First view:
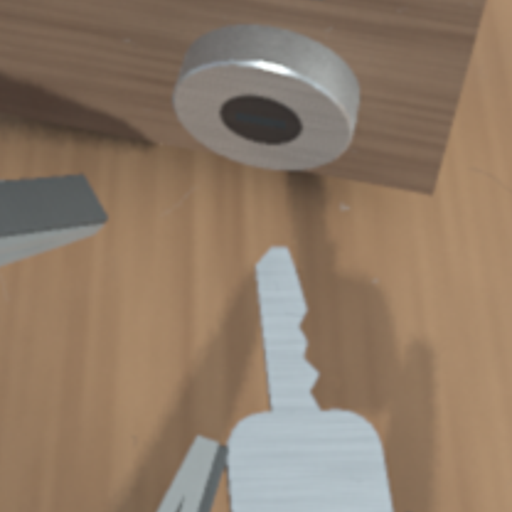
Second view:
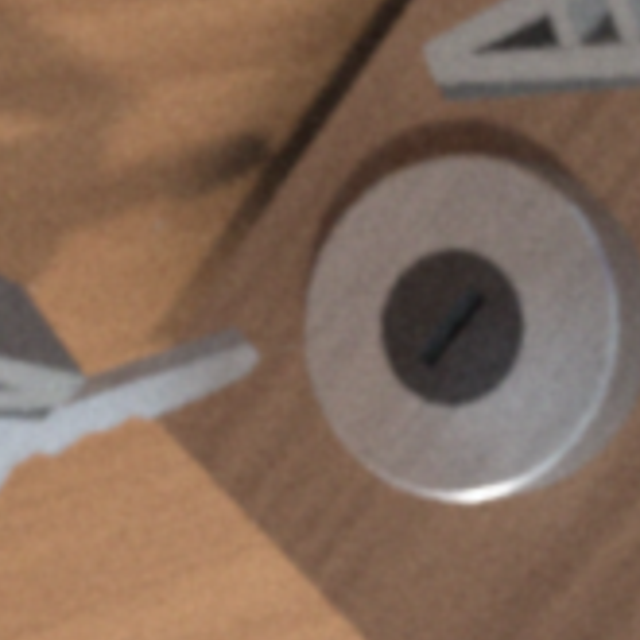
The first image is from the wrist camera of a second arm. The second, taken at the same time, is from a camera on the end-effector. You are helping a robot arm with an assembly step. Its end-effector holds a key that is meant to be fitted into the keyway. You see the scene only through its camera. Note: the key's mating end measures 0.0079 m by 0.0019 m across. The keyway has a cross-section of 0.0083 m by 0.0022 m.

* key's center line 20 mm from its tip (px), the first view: (293, 373)
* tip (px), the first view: (278, 250)
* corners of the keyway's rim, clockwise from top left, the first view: (236, 112), (285, 121), (285, 128), (236, 119)
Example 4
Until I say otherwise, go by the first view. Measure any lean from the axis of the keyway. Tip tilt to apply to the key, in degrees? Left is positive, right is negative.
-18.0°
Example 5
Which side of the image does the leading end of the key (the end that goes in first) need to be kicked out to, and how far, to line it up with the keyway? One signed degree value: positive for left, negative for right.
-18.0°
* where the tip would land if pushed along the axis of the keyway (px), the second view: (366, 355)
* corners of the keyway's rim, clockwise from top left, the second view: (470, 283), (488, 299), (431, 371), (414, 355)
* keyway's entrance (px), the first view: (260, 120)
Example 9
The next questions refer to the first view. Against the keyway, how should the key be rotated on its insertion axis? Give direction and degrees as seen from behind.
Anticlockwise 8.1°
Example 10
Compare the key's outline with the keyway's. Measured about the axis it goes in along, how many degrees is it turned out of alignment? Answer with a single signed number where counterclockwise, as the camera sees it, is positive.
-8.1 degrees
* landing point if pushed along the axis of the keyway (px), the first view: (302, 144)
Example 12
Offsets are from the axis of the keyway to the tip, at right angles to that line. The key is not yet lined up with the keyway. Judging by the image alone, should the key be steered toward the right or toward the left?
Toward the left
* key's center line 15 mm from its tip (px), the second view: (115, 401)
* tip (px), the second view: (246, 356)
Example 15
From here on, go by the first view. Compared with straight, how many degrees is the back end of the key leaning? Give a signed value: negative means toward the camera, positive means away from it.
-1.5°
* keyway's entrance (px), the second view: (450, 327)
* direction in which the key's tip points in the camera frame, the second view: [0.77, -0.27, 0.57]
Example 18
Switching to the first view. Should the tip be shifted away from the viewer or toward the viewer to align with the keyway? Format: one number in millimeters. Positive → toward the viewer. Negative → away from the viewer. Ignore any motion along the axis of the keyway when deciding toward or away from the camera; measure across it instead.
4
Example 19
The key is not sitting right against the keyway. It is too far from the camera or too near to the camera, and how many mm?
Too far from the camera, by 4 mm.
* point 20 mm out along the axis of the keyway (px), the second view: (334, 326)
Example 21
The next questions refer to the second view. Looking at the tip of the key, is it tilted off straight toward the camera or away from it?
Toward
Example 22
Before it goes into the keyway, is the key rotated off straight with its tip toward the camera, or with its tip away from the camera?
It's rotated with its tip toward the camera.
